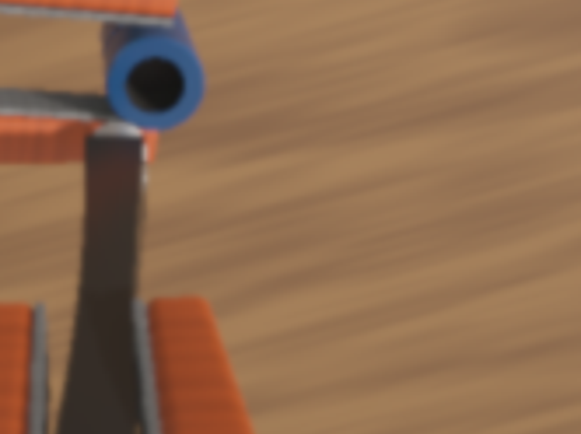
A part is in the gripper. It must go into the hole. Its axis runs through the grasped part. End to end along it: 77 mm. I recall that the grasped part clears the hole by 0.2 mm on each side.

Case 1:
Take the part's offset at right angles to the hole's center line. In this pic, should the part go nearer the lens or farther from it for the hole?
Nearer

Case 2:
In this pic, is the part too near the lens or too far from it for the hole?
Too far

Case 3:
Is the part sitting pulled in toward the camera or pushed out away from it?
Pushed out away from the camera, 7.2 mm.

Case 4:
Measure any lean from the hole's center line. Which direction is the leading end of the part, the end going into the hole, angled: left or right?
right

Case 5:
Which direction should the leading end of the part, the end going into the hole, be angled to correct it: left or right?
left

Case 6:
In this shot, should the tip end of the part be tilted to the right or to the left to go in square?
It should be tilted to the left.

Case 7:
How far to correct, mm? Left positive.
-6.0 mm
